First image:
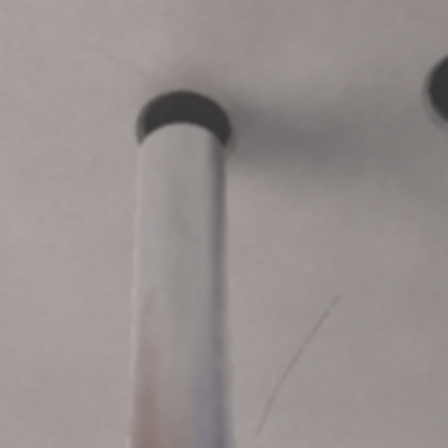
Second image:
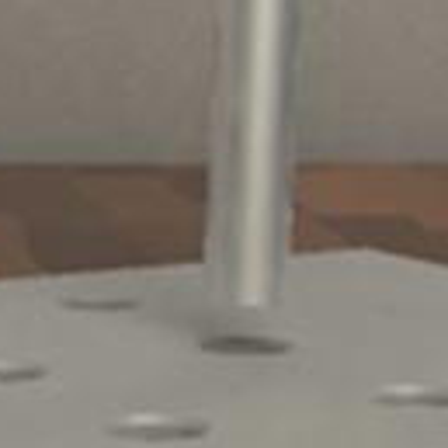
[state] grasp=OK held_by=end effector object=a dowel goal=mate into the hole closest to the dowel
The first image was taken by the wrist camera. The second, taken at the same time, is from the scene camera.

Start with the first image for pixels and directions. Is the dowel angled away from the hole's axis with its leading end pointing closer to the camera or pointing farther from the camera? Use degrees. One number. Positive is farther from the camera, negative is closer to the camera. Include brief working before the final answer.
If it were straight, the dowel would be seen about 36° from end-on
It's seen about 40° from end-on
Its back end leans 40 - 36 = 4° farther from the camera, so its leading end points closer to the camera
So: -4
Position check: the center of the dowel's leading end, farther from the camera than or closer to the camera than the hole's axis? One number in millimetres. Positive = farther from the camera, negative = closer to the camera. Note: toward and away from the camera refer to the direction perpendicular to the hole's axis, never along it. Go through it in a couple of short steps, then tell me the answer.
The first image: leading end at (181, 158), hole at (186, 133)
The second image: leading end at (244, 304), hole at (244, 345)
Let g be the gap along the axis, d the offset away from the first image's camera, and s the offset to the right in the first image
s ≈ 0.0 mm
In the first image it looks 2.8 mm out along the axis: 0.57 g + 0.82 d = 2.8
In the second image it looks 4.8 mm out along the axis: 0.98 g + 0.04 d + 0.18 s = 4.8
Solving: g = 4.9 mm, d = 0.0 mm
So: 0.0
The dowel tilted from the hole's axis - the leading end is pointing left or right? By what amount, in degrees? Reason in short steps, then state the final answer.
Leading end at (181, 158)
30 mm back along its center line: (181, 357)
If it were straight, that would be at (146, 338)
The difference has a component of 38.4 px right
At about 10.2 px/mm, that's 38.4 / 10.2 = 3.8 mm
Its back end leans asin(3.8 / 30) = 7° that way, so its leading end points left
So: 7° left
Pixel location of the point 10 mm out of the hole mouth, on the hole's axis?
(176, 185)
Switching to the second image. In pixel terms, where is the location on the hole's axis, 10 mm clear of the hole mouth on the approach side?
(244, 260)
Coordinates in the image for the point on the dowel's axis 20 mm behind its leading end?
(252, 133)
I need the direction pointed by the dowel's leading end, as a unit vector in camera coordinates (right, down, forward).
[-0.06, 0.99, -0.09]
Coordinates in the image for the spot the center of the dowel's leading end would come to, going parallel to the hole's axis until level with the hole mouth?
(244, 345)
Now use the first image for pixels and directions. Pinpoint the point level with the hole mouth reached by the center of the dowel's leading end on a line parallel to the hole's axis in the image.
(186, 133)
